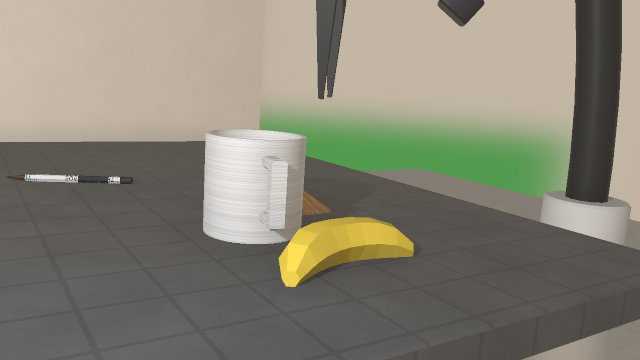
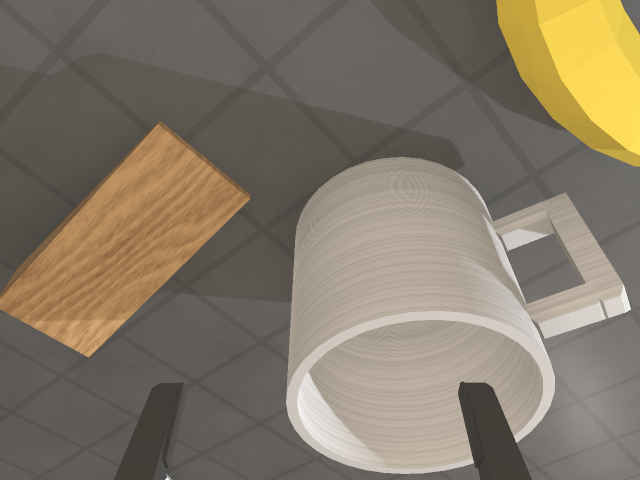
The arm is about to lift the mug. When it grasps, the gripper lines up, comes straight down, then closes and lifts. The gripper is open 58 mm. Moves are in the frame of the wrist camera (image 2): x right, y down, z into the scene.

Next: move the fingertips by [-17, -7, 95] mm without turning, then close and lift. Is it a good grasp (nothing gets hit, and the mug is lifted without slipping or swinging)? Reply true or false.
true

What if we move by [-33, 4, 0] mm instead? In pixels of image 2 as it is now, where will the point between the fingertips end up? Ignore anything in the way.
[167, 407]

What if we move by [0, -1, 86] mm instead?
[321, 323]

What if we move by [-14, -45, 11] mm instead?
[260, 179]

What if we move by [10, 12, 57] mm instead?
[354, 376]

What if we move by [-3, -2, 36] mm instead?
[310, 344]

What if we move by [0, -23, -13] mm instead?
[322, 286]

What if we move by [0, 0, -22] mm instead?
[322, 420]
